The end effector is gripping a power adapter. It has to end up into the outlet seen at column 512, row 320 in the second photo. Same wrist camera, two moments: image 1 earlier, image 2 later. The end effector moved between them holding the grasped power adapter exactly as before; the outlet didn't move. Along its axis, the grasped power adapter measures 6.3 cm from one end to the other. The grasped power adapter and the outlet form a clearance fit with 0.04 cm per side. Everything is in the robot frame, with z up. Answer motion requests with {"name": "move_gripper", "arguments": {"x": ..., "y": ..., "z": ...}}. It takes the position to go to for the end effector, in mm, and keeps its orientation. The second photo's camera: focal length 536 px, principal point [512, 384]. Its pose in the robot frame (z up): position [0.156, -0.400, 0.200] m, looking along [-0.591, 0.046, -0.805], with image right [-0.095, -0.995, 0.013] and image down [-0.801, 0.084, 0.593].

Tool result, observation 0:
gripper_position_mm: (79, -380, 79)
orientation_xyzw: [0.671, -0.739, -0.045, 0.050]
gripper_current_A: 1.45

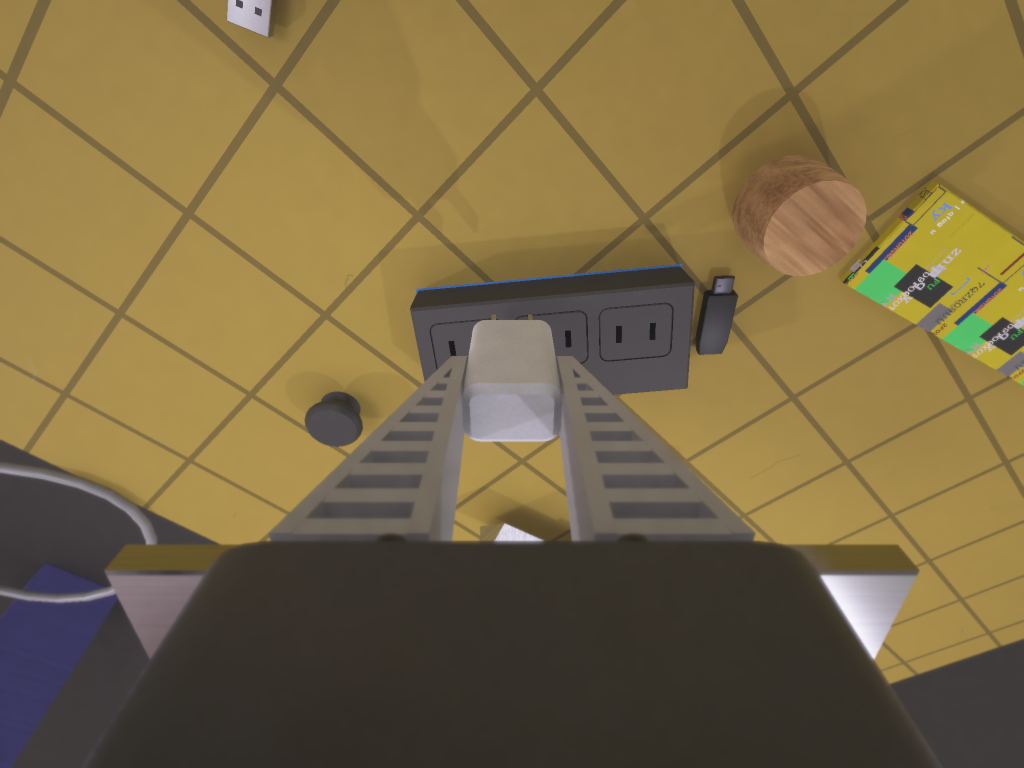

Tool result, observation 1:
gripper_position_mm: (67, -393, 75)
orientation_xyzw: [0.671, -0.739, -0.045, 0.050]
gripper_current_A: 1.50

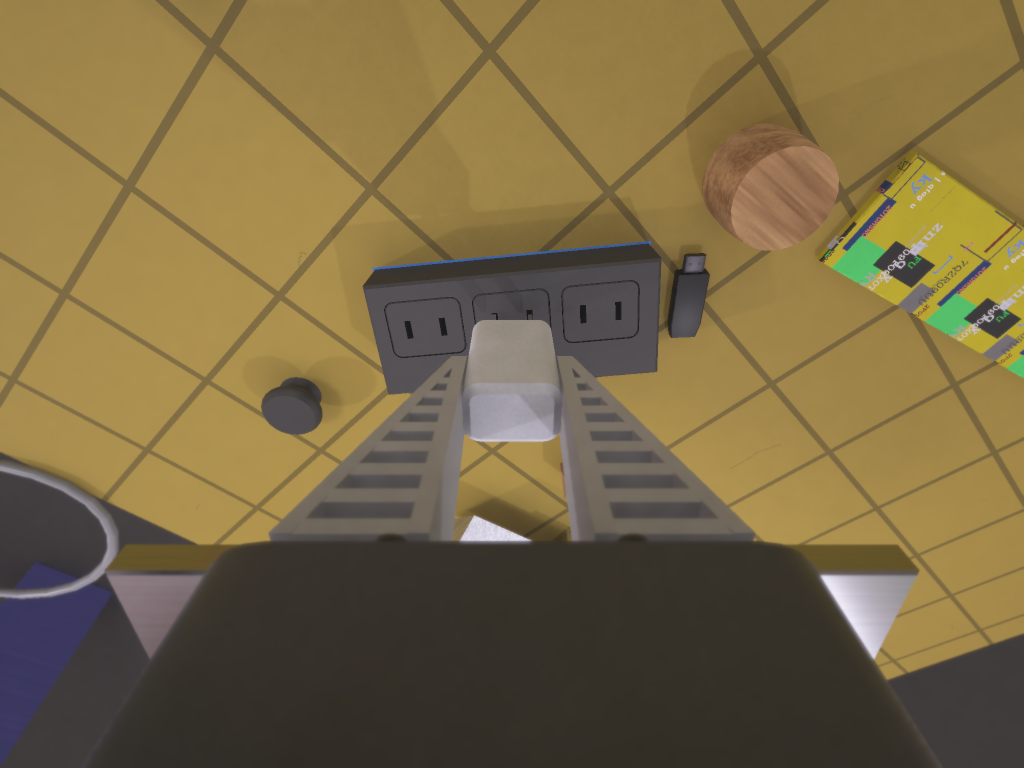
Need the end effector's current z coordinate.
75
